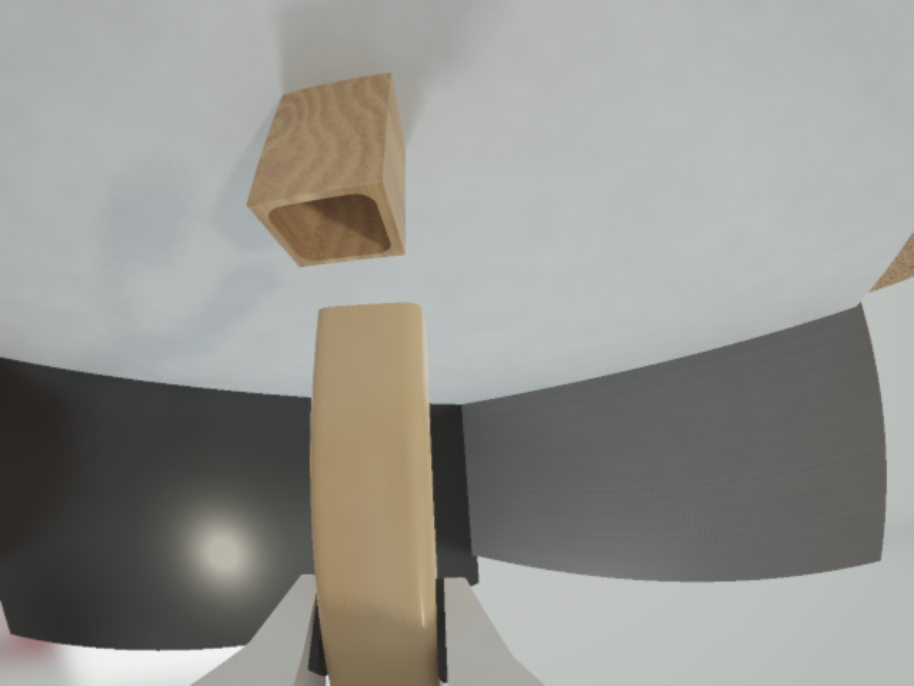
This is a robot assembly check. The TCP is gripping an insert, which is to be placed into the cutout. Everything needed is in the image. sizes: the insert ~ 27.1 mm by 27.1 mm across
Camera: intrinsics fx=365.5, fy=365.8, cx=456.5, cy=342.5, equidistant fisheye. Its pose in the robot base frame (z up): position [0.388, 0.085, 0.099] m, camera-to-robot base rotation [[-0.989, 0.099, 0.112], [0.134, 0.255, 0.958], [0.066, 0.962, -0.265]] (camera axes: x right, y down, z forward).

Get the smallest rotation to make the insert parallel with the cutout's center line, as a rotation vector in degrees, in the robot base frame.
[-4, 0, 0]

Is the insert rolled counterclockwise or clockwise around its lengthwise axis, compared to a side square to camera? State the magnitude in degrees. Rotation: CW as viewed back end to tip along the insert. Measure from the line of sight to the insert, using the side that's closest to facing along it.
Counterclockwise, 11.7 deg

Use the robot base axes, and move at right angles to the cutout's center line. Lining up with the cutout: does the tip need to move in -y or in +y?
-y

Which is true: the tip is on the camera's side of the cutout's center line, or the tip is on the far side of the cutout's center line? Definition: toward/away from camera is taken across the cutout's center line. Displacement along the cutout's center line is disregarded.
Far side

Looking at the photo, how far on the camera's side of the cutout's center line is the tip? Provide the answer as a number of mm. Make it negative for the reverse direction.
-12.3

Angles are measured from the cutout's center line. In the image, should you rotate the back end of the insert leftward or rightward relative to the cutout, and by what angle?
Rightward, 2.0°

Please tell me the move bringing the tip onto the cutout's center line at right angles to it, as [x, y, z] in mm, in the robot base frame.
[6.9, -16.5, 0.0]

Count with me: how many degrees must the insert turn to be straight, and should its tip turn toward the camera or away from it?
3.6 degrees, toward the camera.

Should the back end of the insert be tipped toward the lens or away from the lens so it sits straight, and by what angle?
Away from the lens, 3.6°

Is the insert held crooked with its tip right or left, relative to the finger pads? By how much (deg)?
Right, 0.6 deg
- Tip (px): [375, 325]
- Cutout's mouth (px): [332, 231]
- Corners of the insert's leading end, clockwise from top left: [313, 307], [421, 301], [427, 340], [342, 344]
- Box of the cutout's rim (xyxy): [261, 191, 394, 262]
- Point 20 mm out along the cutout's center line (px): [326, 301]
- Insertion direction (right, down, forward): [-0.07, -0.96, 0.27]
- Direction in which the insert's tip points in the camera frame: [-0.05, -0.94, 0.33]
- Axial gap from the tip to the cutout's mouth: 21.7 mm
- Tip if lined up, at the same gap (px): [326, 308]
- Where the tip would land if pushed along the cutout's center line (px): [376, 256]
